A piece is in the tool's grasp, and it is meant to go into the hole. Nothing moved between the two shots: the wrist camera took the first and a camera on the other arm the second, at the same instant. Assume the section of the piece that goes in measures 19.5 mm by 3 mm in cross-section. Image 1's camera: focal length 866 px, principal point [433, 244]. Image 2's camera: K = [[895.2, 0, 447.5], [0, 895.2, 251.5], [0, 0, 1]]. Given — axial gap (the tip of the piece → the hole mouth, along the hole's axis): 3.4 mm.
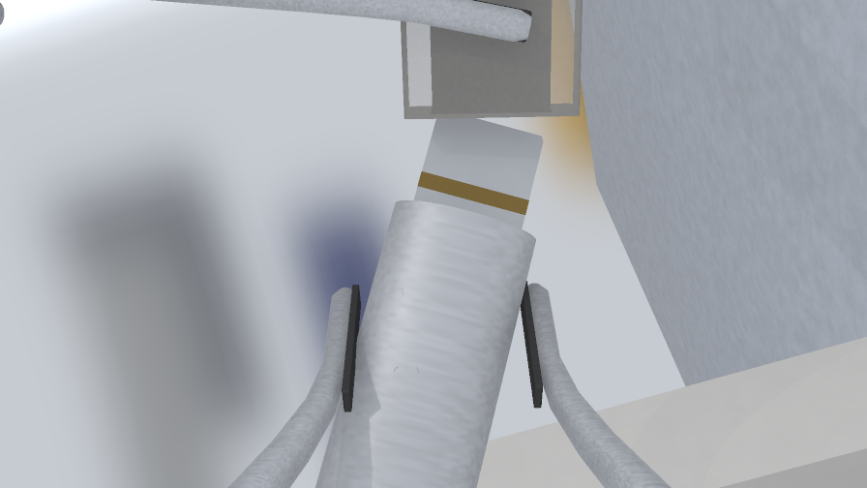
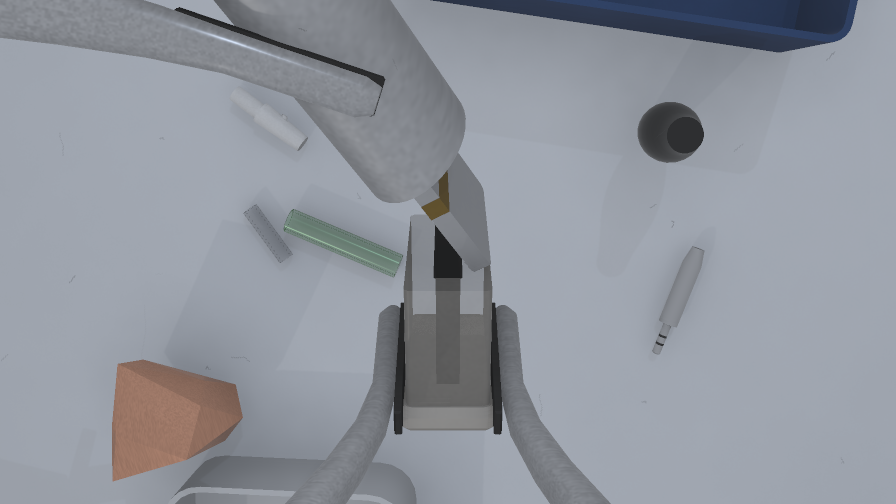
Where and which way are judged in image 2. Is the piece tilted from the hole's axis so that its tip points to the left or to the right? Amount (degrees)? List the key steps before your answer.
Tip at [479, 229]
30 mm back along its center line: [371, 86]
If it were straight, that would be at [482, 36]
The difference has a component of 108.4 px to the left
At about 7.09 px/mm, that's 108.4 / 7.09 = 15.3 mm
Its back end leans asin(15.3 / 30) = 31° that way, so its tip points to the right
Final answer: Right, 31 deg
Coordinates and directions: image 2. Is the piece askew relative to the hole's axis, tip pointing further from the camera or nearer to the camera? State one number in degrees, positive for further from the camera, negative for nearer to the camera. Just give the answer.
18
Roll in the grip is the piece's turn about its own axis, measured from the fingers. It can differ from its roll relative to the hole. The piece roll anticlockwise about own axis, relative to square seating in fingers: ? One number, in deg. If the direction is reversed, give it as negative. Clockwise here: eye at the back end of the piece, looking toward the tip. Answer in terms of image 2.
-4
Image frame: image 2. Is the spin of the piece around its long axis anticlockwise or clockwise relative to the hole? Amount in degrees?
Clockwise, 3 deg
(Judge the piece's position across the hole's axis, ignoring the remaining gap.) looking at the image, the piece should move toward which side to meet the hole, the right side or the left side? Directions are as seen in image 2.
the left side
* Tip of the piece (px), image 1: [490, 125]
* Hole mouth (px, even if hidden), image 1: [490, 111]
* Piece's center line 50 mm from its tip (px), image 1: [419, 397]
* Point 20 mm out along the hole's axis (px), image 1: [491, 221]
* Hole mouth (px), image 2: [448, 249]
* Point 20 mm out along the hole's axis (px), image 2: [448, 127]
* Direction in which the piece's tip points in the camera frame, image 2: [0.51, 0.64, 0.57]
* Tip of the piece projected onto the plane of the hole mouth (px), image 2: [478, 249]
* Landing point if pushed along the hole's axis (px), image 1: [490, 106]
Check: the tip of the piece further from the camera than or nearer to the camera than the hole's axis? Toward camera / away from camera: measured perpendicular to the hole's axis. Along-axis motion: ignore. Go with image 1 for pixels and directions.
Further
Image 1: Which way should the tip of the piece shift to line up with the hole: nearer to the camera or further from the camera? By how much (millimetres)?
Nearer, 4.9 mm
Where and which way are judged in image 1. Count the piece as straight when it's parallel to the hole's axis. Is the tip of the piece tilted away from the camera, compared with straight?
Yes
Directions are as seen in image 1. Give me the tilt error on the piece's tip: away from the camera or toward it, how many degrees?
Away from the camera, 32°
